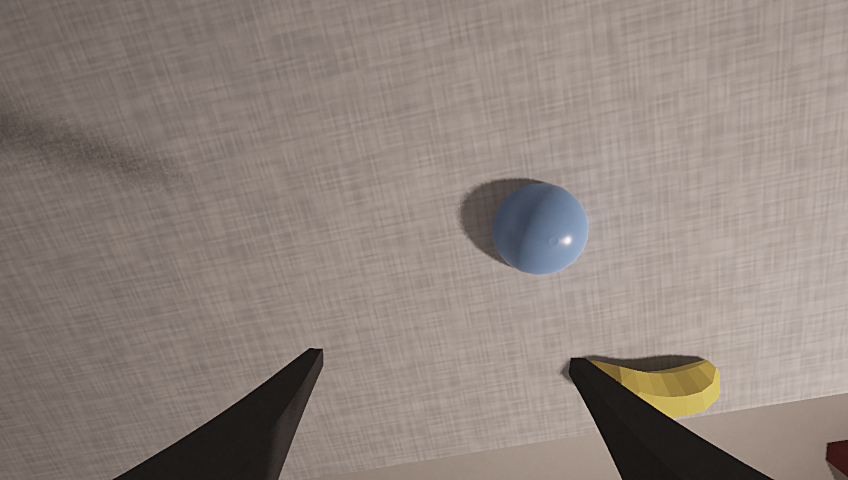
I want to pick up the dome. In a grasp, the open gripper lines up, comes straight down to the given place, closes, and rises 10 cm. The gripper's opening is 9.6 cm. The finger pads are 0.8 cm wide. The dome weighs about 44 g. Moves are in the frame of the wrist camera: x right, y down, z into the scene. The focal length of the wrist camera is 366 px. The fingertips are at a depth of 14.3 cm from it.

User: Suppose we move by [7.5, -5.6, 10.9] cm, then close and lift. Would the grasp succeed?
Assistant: Yes

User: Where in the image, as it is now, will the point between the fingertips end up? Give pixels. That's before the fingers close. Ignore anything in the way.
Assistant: [545, 226]

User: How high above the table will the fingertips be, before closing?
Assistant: 1.0 cm
